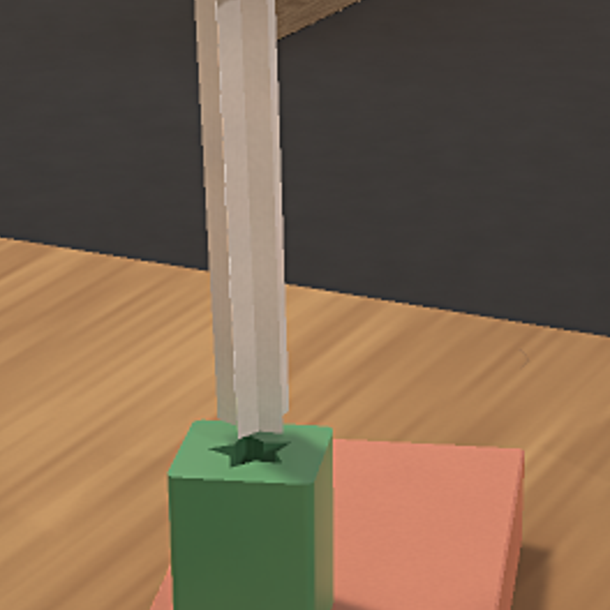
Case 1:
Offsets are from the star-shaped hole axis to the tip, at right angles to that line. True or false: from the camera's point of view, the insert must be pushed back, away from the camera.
False

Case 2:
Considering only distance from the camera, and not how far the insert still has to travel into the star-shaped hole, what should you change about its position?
Move it closer to the camera

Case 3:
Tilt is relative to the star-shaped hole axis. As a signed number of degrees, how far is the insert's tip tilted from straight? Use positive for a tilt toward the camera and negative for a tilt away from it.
-8°

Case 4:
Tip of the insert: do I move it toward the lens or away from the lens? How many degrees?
Toward the lens, 8°

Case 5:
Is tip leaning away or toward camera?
away
